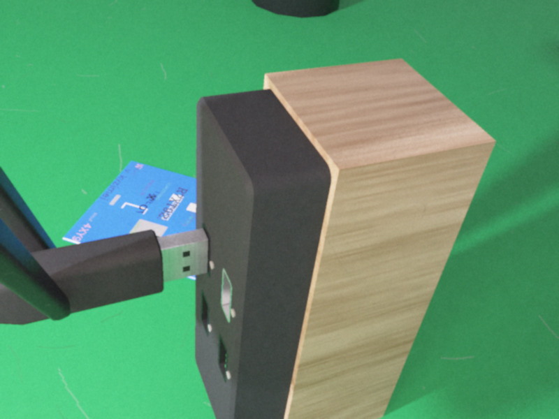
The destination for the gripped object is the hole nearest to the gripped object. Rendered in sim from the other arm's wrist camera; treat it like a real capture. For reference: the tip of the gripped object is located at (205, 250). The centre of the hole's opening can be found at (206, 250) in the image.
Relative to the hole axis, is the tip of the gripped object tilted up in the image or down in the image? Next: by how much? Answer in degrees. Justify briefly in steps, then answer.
Tip at (205, 250)
30 mm back along its center line: (82, 277)
If it were straight, that would be at (83, 277)
The difference has a component of 0.2 px up in the image
At about 4.26 px/mm, that's 0.2 / 4.26 = 0.0 mm
Its rear end leans asin(0.0 / 30) = 0° that way
So: 0 degrees

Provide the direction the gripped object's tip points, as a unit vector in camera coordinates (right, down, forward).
[0.92, -0.18, 0.35]

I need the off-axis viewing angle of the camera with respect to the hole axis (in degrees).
77 degrees

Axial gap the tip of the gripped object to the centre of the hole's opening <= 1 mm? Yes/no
yes

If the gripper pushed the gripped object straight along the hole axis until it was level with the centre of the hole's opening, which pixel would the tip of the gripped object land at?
(206, 250)
